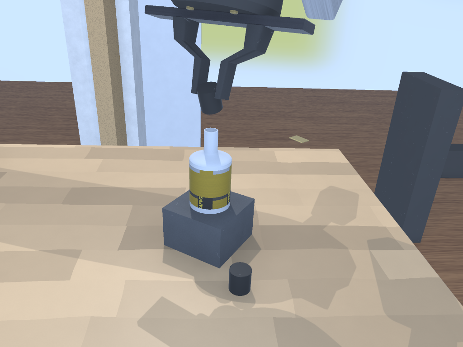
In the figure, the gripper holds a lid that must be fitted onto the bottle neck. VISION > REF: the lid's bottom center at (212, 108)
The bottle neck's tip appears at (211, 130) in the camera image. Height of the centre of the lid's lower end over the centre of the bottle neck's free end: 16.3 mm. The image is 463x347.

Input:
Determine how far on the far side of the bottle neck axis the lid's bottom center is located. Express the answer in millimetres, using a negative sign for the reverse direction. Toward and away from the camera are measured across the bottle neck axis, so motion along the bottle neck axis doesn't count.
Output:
-0.8
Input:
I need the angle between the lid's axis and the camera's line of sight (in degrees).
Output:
58°
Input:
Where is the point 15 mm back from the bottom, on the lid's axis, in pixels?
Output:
(208, 90)
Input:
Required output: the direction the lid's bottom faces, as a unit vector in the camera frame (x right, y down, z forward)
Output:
[0.14, 0.73, 0.67]
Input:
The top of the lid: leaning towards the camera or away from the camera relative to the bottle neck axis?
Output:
Towards
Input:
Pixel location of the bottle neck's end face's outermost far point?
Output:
(211, 127)
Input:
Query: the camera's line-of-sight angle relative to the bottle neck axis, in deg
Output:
70°
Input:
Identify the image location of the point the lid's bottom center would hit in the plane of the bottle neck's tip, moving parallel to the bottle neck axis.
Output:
(211, 130)
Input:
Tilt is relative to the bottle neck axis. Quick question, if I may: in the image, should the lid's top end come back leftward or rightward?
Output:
It should come back 11° rightward.
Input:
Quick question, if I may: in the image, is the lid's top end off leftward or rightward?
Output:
It is off 11° leftward.
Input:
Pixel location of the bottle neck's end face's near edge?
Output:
(211, 132)
